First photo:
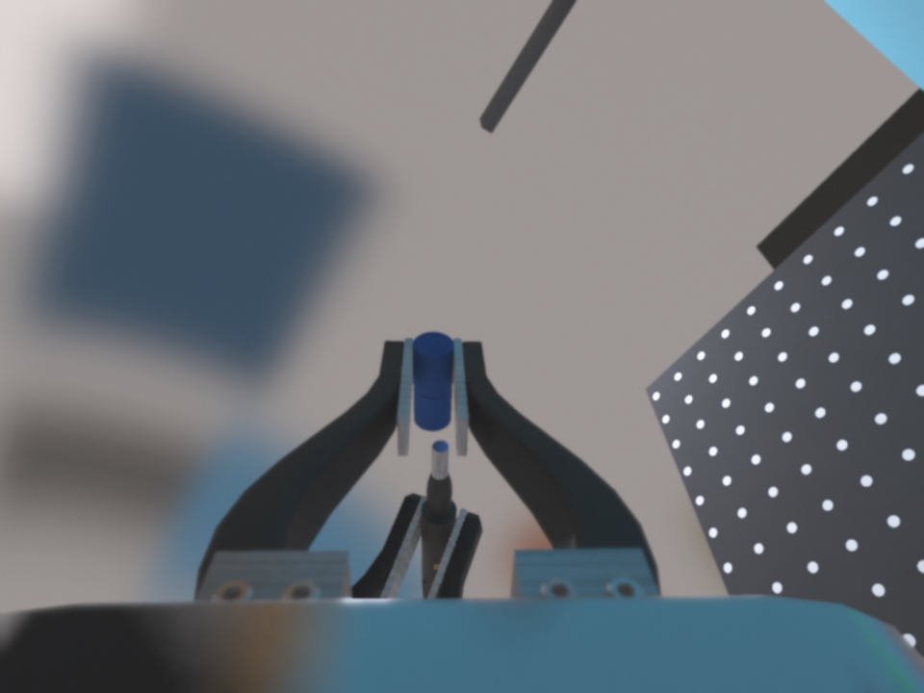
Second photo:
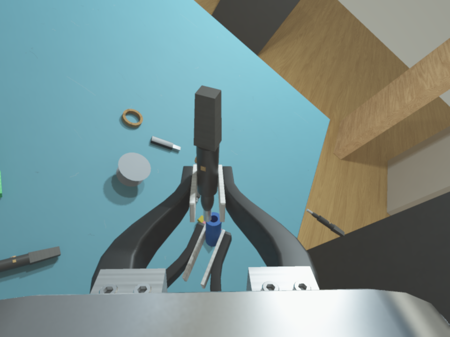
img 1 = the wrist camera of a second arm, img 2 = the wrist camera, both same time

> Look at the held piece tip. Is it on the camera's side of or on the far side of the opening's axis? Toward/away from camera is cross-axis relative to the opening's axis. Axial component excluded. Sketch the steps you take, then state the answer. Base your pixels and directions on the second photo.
The second photo: tip at [207, 219], opening at [213, 218]
The first photo: tip at [440, 446], opening at [432, 417]
Let g be the gap along the axis, d the offset away from the second photo's camera, and s the offset to the right in the second photo
s ≈ -3.7 mm
In the second photo it looks -0.2 mm out along the axis: 0.56 g + 0.83 d + 0.02 s = -0.2
In the first photo it looks 7.2 mm out along the axis: 0.71 g - 0.66 d - 0.26 s = 7.2
Solving: g = 5.3 mm, d = -3.7 mm
Answer: camera's side
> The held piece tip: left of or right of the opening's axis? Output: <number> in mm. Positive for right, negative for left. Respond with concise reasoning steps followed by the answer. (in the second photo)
Tip at [207, 219], opening at [213, 218]
Gap along the axis ≈ 5.3 mm
Pushed straight in, it lands at [207, 224]
Its miss has a component of 6.4 px left
Scale that way ≈ 1.73 px/mm
Offset = 6.4 / 1.73 = 3.7 mm
Answer: -3.7
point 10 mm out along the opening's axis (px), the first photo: [432, 444]
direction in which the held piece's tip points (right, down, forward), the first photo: [0.04, -0.78, -0.62]
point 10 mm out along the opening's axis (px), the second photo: [214, 208]
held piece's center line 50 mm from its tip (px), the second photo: [207, 154]
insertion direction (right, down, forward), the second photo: [-0.05, 0.69, 0.72]
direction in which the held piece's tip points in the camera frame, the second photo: [-0.05, 0.69, 0.72]
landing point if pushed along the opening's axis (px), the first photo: [440, 431]
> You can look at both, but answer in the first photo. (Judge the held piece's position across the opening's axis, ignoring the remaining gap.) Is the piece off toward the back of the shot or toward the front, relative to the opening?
Toward the front
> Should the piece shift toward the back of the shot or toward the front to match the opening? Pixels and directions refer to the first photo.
Toward the back
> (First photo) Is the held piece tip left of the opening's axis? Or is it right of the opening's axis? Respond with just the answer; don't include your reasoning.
right
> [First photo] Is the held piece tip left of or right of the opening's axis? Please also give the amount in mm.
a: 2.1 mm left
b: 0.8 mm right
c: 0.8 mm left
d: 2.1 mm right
d
